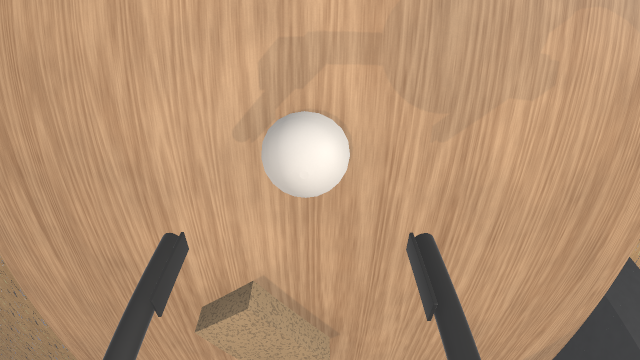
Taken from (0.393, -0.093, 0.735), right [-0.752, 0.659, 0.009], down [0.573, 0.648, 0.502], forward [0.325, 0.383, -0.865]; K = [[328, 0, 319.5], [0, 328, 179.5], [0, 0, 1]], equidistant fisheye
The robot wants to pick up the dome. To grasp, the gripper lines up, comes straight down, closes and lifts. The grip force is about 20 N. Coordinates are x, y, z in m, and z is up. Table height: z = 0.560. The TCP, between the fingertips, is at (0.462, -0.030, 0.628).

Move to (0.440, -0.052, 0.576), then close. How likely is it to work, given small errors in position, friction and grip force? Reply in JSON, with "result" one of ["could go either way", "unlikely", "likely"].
{"result": "unlikely"}

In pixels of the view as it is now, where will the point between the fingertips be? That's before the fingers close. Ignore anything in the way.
(301, 128)
